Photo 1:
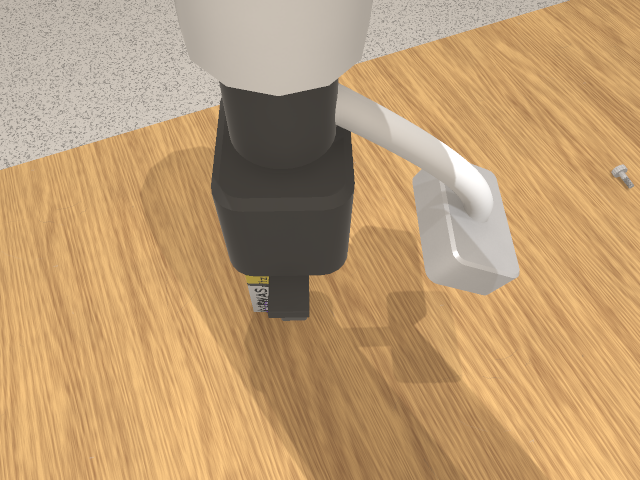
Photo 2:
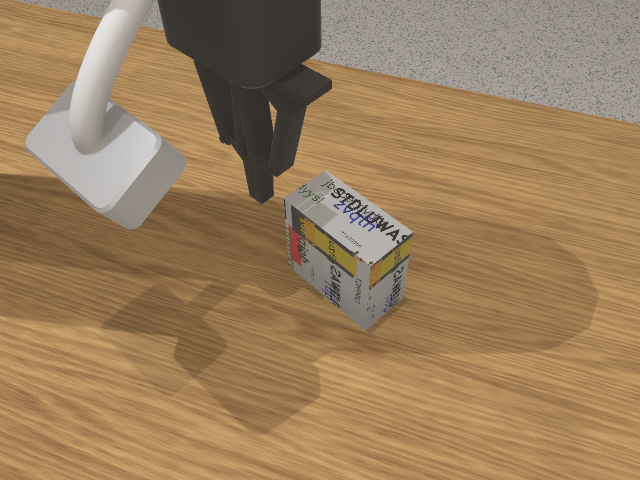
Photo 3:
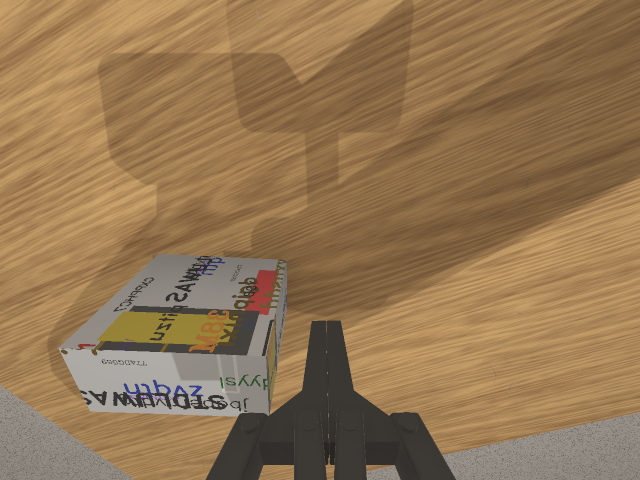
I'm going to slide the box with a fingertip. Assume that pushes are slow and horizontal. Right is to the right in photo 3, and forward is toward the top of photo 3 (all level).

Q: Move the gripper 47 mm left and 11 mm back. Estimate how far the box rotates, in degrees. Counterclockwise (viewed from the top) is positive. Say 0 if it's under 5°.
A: 0

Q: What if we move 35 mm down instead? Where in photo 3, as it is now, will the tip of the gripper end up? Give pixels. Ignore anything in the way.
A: (325, 280)

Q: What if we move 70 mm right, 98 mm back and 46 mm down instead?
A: (424, 388)

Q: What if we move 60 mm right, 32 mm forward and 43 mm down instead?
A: (450, 216)

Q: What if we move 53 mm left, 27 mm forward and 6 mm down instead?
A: (183, 265)

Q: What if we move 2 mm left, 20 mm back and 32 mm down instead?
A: (321, 314)

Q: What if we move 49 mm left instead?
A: (201, 330)
